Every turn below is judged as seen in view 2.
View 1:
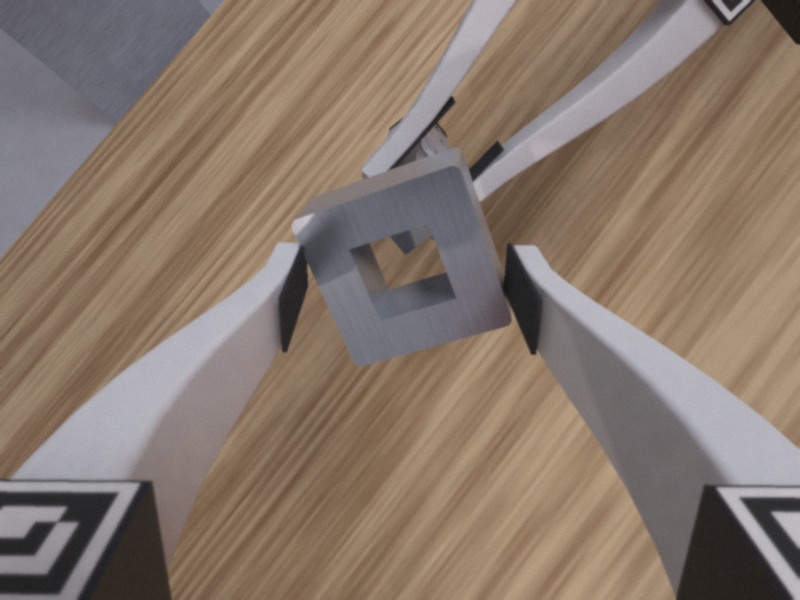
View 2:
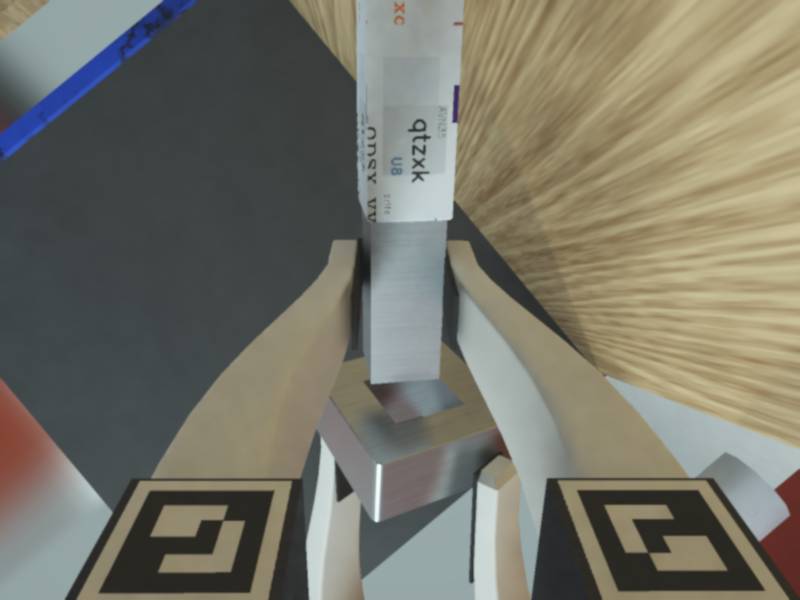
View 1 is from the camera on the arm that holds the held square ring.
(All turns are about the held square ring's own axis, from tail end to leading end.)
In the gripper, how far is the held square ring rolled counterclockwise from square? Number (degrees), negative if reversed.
-22
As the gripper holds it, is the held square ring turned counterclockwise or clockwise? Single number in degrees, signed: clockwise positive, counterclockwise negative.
22
